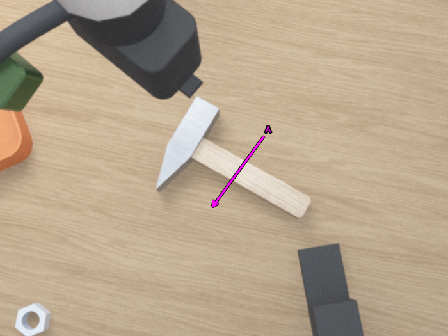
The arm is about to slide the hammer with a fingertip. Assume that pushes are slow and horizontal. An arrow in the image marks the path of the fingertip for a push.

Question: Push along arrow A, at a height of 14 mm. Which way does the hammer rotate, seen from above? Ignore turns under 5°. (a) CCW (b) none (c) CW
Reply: c
